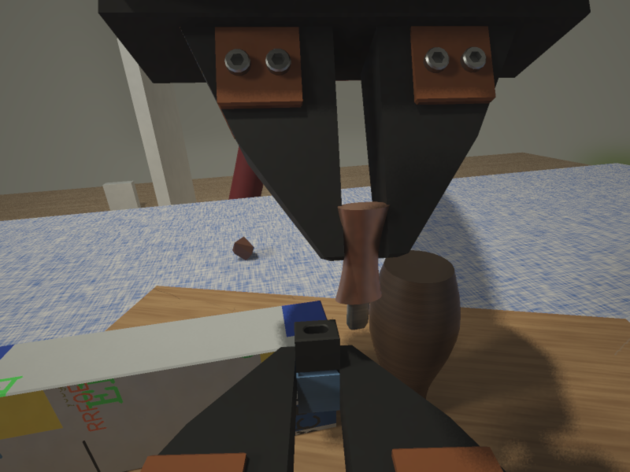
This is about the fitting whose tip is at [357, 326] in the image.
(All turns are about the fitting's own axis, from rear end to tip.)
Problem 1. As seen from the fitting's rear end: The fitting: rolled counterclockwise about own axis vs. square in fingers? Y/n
yes
